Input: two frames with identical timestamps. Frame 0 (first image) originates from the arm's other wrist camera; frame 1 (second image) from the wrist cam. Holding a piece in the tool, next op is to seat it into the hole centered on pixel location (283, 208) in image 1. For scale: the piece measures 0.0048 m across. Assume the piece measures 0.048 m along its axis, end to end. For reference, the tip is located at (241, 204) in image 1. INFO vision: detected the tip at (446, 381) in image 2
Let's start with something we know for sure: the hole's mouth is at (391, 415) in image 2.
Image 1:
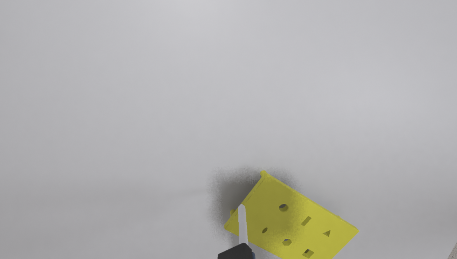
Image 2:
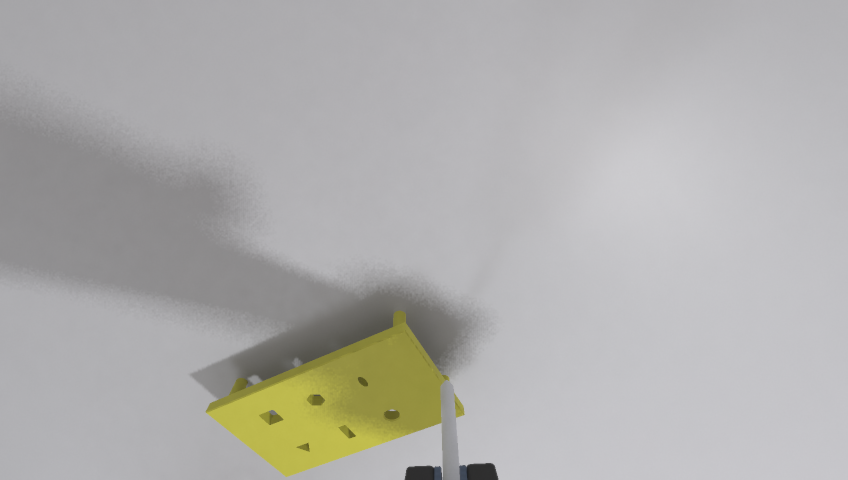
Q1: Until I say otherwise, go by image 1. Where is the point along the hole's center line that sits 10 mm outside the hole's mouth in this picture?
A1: (288, 218)
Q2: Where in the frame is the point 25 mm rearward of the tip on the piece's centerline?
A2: (243, 236)
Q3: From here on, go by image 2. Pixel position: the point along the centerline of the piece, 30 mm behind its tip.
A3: (450, 456)
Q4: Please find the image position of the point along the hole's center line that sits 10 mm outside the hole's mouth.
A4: (391, 438)
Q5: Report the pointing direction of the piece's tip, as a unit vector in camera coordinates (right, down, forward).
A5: [0.02, -0.38, 0.92]
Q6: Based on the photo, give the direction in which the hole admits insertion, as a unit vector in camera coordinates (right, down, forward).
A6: [-0.03, -0.48, 0.88]
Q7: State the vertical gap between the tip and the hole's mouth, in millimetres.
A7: 3.8 mm
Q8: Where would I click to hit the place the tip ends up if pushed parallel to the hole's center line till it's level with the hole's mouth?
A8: (445, 373)
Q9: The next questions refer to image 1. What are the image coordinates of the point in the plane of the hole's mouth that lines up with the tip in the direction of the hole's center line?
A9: (240, 201)
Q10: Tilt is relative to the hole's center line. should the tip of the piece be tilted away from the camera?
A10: yes
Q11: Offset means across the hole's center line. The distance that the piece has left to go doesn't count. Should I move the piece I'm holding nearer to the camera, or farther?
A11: I should move it farther.
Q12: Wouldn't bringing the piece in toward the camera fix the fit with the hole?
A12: No
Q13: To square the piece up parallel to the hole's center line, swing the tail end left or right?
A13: right
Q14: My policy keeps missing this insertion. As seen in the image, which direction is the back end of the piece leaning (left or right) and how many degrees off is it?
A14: Left, 6 degrees
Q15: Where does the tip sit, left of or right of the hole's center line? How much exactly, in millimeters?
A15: left, 27.1 mm
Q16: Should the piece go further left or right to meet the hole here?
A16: right
